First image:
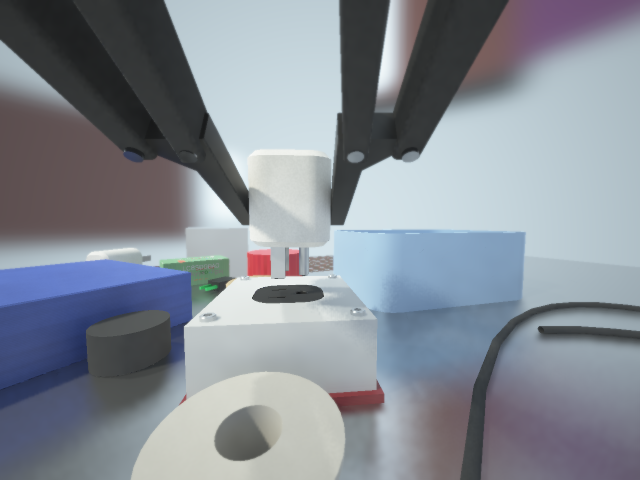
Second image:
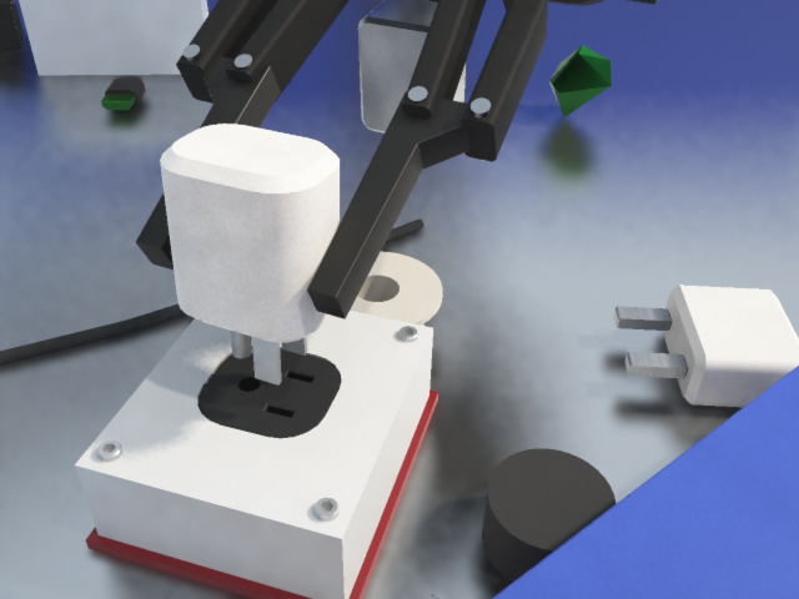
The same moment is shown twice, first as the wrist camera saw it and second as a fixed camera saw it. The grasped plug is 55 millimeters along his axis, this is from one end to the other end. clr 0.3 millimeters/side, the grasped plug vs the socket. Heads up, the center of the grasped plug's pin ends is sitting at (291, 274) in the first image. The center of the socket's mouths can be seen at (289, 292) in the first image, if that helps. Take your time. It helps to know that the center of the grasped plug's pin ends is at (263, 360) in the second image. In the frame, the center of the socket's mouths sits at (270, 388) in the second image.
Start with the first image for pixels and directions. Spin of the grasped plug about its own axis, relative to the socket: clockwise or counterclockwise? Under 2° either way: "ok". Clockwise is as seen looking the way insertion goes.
clockwise

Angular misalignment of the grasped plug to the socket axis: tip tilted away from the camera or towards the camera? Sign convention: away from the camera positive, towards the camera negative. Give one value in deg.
5

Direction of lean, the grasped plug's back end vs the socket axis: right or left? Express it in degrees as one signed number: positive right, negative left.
0

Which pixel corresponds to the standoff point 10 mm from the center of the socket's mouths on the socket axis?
(288, 272)

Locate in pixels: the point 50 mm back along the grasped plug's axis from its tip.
(291, 165)

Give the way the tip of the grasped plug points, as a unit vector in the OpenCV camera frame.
[-0.01, 0.99, 0.15]

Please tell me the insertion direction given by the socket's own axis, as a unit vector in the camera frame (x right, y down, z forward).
[0.00, 1.00, 0.06]

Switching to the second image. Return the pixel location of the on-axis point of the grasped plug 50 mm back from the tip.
(251, 168)

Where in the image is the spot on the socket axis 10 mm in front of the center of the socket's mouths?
(267, 358)

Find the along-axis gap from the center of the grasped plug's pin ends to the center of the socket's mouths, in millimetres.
8.8 mm

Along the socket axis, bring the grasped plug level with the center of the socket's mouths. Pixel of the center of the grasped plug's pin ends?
(266, 386)

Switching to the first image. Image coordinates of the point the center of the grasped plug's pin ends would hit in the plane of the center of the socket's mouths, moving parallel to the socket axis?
(291, 292)
